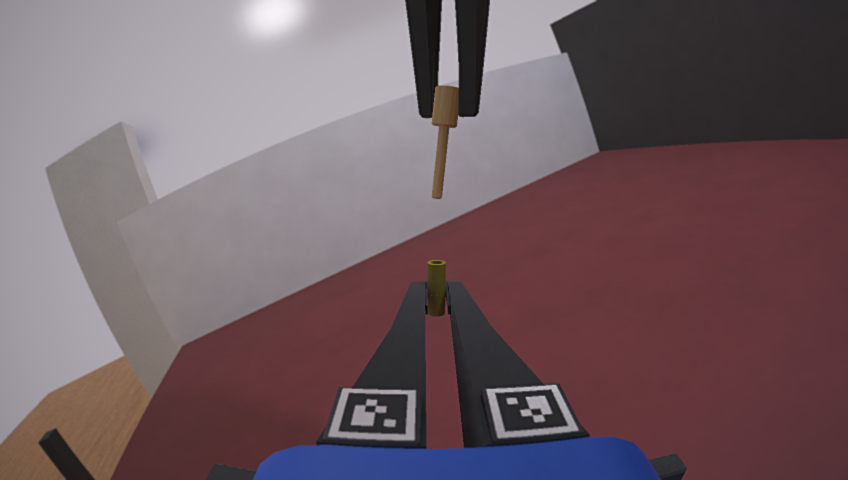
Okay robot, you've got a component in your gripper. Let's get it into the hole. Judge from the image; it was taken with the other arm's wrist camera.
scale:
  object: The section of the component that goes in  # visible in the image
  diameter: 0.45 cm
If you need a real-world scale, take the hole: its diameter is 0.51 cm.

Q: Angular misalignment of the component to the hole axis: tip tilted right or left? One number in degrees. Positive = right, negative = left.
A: -5.7
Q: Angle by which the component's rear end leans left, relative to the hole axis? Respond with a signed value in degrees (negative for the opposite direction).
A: -5.7
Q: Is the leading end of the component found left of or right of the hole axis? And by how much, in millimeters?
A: 0 mm
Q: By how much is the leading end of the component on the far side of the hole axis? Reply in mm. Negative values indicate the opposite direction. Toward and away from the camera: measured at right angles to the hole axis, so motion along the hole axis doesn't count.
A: 3
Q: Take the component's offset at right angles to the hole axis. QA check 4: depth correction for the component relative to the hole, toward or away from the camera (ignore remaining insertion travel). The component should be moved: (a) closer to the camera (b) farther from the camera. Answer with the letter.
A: a
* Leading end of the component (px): [436, 198]
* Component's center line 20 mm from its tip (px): [441, 152]
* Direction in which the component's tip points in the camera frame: [-0.10, 0.97, 0.21]
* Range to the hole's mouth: 17.1 cm
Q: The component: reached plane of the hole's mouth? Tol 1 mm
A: No
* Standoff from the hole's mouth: 28 mm
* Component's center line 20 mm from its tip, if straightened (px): [436, 151]
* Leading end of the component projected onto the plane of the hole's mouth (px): [436, 260]
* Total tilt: 5.9°
